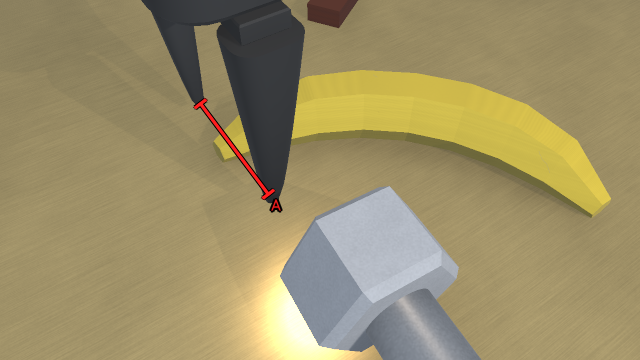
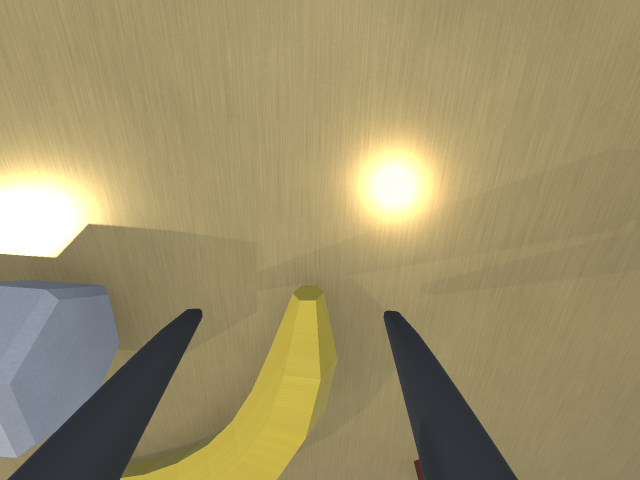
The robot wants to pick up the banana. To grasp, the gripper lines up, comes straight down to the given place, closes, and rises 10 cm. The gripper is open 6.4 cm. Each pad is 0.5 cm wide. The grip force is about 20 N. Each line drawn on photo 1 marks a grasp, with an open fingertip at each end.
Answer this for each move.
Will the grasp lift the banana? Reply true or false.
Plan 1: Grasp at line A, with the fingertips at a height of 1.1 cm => false
